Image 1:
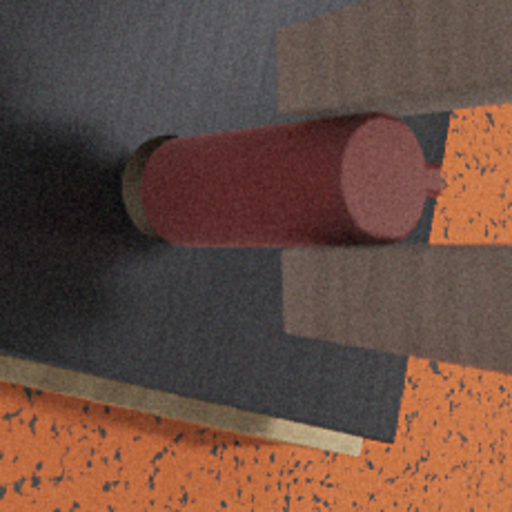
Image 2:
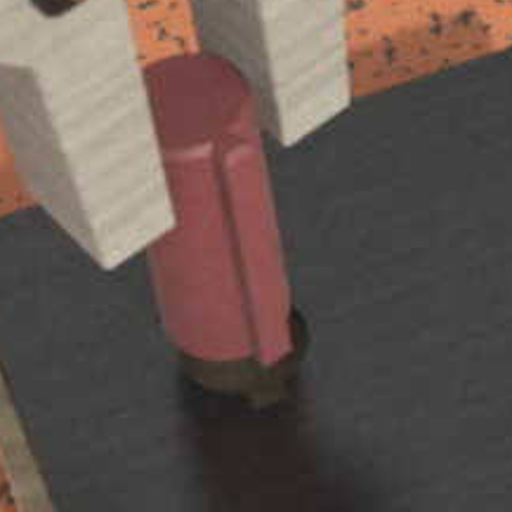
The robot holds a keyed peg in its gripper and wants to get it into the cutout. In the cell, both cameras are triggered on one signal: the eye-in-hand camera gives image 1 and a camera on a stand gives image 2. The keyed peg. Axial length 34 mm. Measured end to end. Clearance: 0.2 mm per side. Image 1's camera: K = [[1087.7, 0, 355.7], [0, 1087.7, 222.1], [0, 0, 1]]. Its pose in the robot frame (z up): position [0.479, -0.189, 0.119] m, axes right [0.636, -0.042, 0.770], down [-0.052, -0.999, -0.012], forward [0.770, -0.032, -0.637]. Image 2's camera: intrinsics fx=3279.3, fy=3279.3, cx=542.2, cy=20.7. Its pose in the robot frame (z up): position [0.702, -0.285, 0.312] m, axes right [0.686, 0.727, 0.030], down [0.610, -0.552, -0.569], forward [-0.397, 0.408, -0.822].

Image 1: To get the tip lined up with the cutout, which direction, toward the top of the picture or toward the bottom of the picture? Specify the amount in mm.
Up, 0.6 mm

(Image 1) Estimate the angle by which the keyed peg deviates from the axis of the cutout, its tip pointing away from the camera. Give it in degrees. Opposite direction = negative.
-3

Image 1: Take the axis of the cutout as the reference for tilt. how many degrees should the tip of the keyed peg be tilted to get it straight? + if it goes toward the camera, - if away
-3°

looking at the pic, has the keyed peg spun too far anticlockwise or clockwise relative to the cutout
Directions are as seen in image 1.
anticlockwise

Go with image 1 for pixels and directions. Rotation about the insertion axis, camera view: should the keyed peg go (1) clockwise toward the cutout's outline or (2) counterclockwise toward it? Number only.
1

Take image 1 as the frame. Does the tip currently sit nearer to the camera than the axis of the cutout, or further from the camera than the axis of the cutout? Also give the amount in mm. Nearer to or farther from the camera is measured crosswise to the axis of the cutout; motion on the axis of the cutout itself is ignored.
Nearer, 1.0 mm

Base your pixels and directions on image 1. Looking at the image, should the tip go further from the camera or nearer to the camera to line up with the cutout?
Further

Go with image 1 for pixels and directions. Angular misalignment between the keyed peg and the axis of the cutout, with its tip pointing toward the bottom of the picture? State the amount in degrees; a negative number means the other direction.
-4

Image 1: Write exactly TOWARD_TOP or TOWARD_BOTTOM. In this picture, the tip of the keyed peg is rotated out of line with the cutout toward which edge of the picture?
TOWARD_TOP
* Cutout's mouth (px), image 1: (172, 189)
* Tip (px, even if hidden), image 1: (184, 192)
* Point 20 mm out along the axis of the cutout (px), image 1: (264, 171)
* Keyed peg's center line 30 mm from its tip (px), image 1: (357, 180)
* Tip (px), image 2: (227, 311)
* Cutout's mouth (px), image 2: (243, 342)
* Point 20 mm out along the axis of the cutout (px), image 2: (220, 210)
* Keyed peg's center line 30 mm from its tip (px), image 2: (188, 127)
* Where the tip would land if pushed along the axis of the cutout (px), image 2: (232, 340)
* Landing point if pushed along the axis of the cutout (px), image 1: (165, 195)

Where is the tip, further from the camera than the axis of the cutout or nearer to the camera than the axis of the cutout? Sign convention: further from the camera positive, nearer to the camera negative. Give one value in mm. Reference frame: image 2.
+0.4
